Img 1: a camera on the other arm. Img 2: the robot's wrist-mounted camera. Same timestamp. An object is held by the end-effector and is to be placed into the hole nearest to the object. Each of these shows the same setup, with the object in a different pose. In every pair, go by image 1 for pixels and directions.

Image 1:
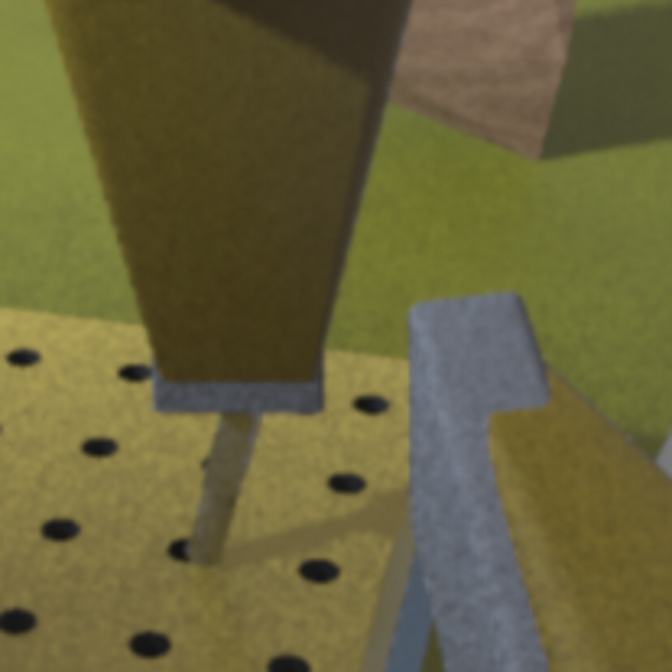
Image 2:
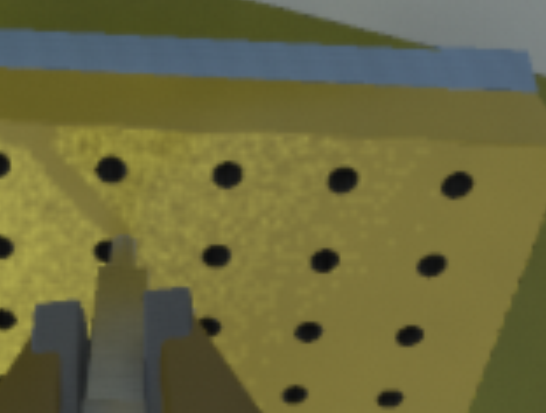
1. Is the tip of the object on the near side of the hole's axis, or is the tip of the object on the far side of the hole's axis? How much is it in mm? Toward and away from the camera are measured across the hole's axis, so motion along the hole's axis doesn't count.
Near side, 3.3 mm
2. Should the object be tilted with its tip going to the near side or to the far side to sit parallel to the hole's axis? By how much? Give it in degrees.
Near side, 1.5°
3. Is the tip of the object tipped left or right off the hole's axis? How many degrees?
Left, 11.5°
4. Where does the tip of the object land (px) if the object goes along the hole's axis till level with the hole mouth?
(203, 566)

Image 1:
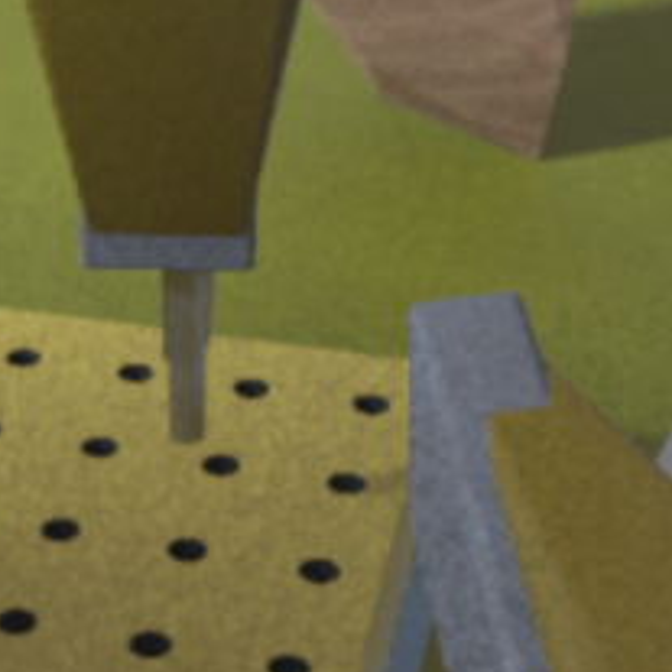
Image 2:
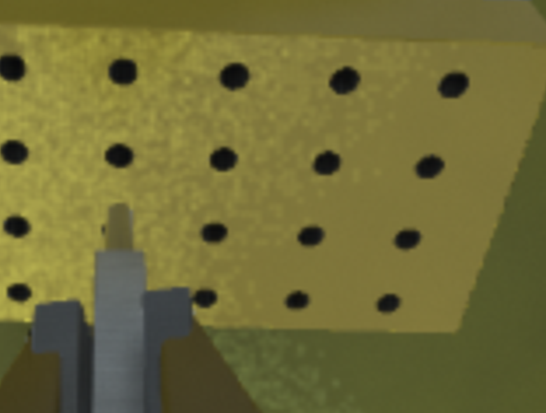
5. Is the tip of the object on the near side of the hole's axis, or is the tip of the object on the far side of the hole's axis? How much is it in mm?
0.0 mm
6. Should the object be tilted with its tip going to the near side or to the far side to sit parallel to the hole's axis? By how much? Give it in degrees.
0.0°
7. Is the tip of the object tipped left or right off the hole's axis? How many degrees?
0.0°
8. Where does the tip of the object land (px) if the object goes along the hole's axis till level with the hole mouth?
(187, 549)

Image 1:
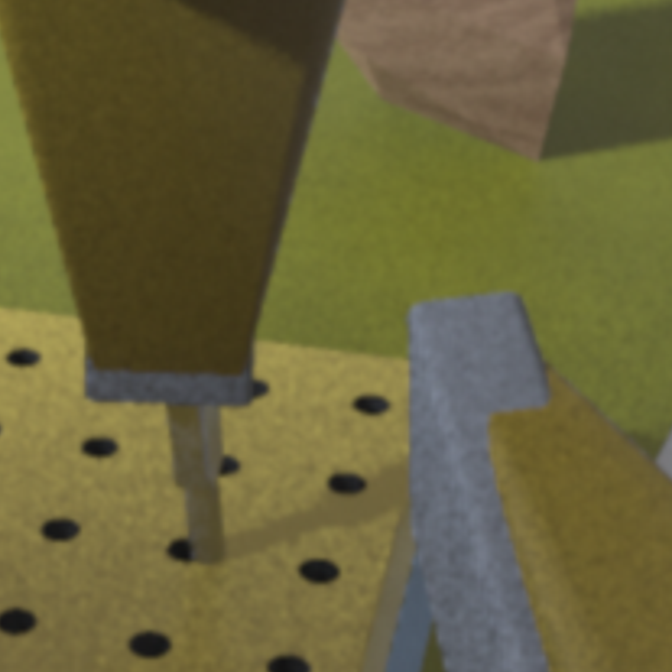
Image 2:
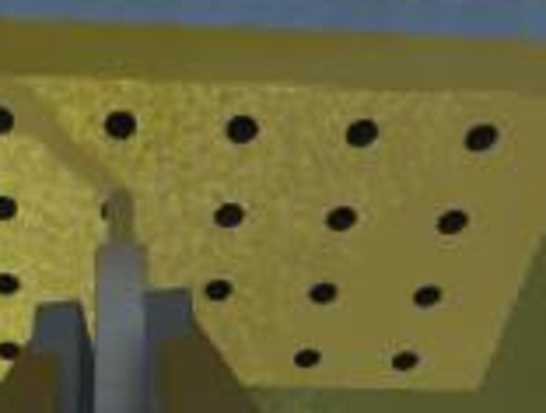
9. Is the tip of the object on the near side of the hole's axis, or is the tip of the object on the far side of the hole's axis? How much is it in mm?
Near side, 1.4 mm
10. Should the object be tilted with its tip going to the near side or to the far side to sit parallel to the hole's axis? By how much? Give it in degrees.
Far side, 1.3°
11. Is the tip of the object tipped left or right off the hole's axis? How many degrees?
Right, 5.2°
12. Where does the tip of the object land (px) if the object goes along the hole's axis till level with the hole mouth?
(208, 557)

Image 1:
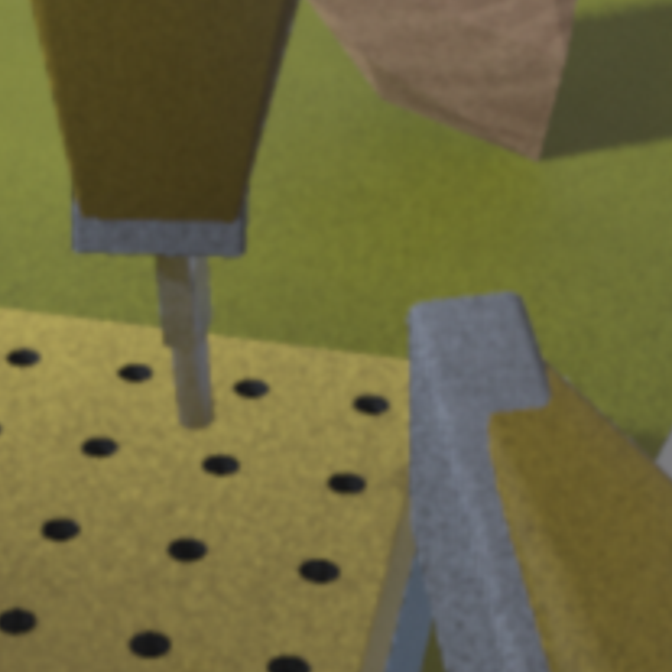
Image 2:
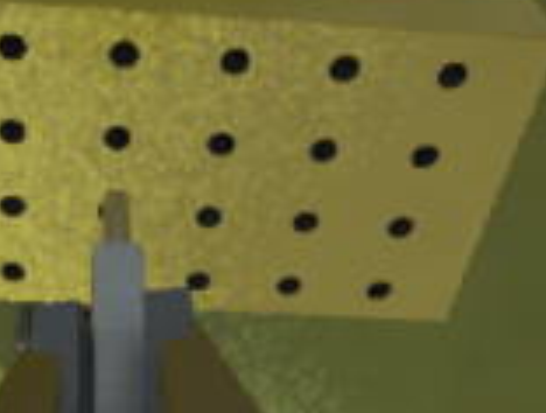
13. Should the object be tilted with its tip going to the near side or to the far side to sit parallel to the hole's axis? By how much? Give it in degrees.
0.0°
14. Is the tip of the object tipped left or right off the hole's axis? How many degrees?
Right, 4.7°
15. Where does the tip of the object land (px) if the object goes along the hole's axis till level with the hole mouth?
(195, 549)

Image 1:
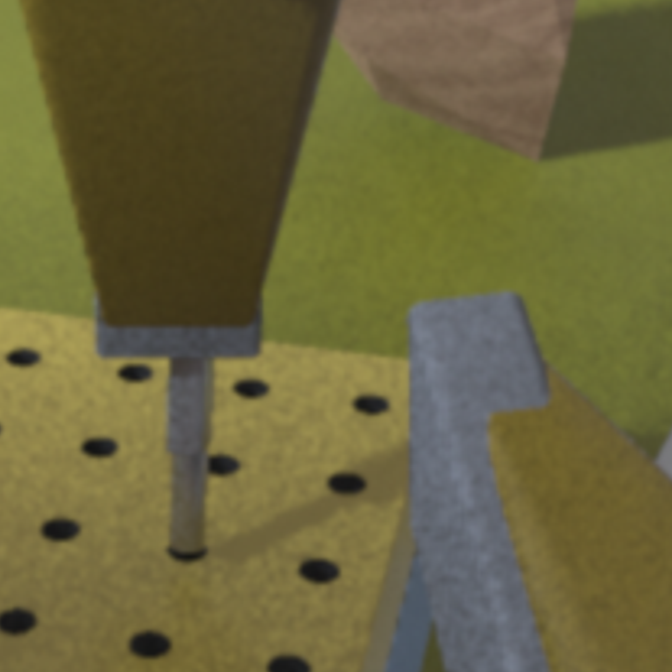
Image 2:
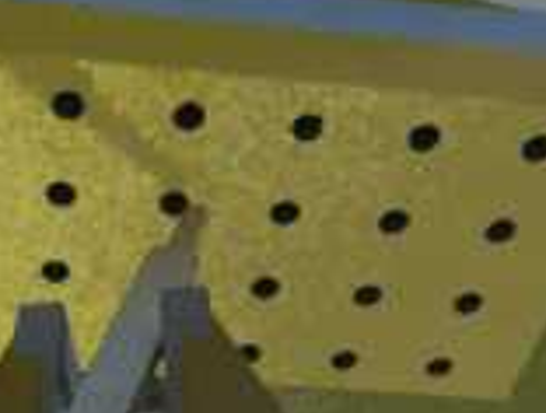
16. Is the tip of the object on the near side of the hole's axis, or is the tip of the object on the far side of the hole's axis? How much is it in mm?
Near side, 3.6 mm
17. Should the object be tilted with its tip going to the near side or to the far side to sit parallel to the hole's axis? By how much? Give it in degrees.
Far side, 19.5°
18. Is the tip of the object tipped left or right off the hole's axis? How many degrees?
Left, 1.2°
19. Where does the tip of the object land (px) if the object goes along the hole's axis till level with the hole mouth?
(187, 567)

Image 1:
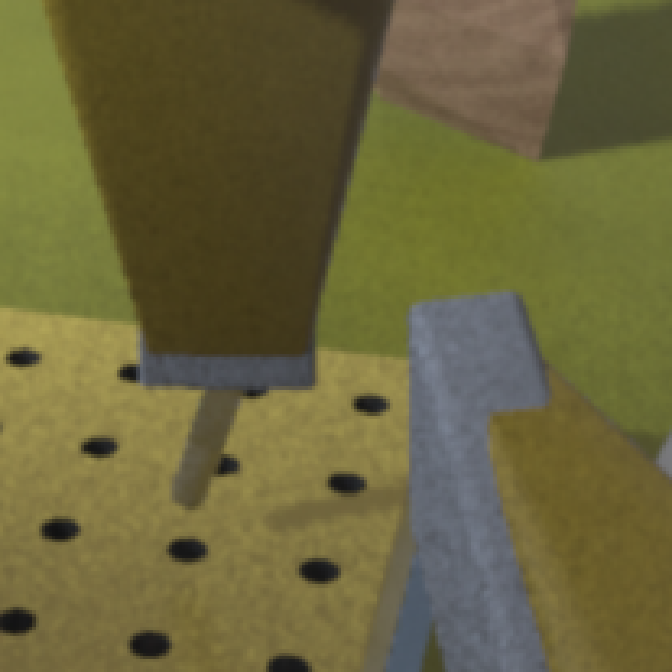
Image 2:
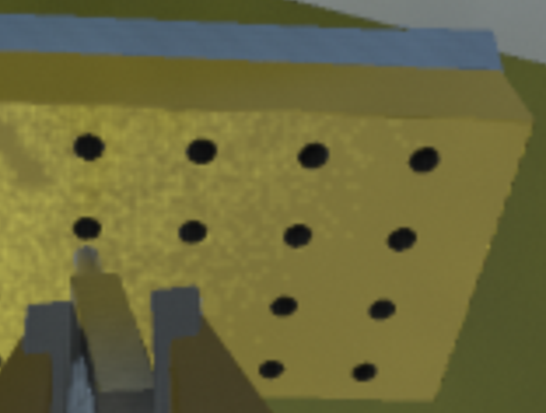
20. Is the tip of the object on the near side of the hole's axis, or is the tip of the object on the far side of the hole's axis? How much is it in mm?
Near side, 0.1 mm
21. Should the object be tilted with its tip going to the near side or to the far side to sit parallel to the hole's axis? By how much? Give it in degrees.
Near side, 11.3°
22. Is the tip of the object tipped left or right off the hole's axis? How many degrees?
Left, 13.2°
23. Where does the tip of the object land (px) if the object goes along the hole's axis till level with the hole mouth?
(187, 550)
